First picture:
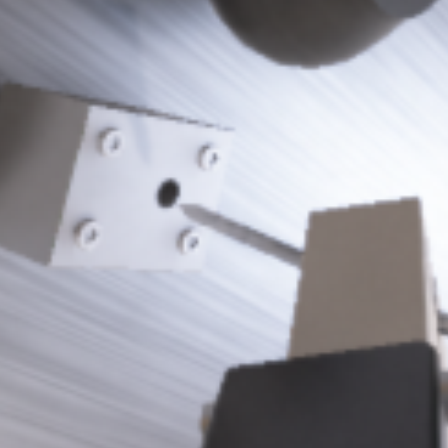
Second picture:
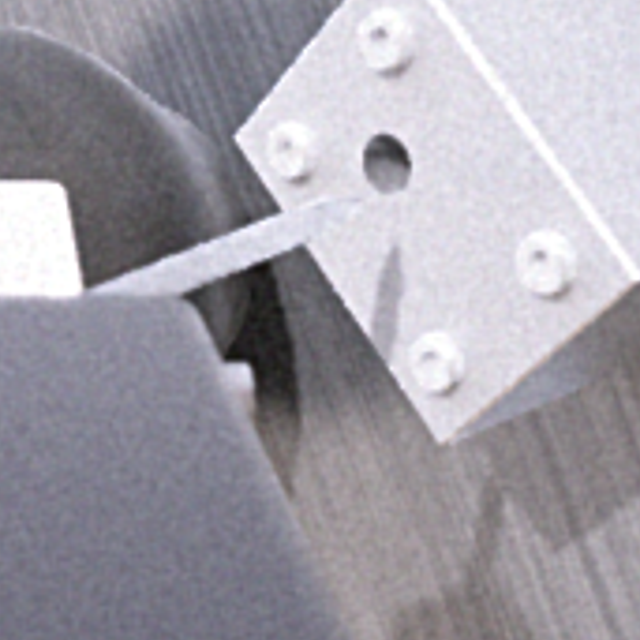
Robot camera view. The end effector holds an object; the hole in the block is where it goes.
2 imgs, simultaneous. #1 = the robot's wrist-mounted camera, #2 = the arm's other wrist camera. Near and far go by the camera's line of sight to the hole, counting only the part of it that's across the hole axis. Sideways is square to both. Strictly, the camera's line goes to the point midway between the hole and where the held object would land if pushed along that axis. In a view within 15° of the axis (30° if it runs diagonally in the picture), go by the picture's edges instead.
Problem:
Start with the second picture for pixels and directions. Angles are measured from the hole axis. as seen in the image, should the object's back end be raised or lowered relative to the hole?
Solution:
it should be raised.
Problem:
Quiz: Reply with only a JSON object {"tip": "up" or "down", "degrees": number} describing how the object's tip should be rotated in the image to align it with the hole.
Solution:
{"tip": "down", "degrees": 3.0}
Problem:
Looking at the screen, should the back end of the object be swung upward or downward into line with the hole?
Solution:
upward
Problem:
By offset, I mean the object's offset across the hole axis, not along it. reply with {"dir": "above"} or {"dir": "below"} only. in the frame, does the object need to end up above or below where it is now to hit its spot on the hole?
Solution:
{"dir": "above"}
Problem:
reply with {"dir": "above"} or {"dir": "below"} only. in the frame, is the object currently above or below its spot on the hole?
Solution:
{"dir": "below"}
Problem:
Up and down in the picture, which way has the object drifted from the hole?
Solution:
Down
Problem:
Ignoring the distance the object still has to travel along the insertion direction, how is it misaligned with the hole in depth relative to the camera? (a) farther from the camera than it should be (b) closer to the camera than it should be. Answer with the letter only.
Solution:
b
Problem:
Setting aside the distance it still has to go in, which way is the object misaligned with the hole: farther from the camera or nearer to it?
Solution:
Nearer
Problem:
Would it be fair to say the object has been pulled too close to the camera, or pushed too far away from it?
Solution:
pulled
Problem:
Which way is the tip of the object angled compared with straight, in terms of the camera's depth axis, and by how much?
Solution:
Away from the camera, 4.7°
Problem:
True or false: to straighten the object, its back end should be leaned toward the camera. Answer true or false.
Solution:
false
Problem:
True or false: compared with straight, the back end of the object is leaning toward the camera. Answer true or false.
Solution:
true
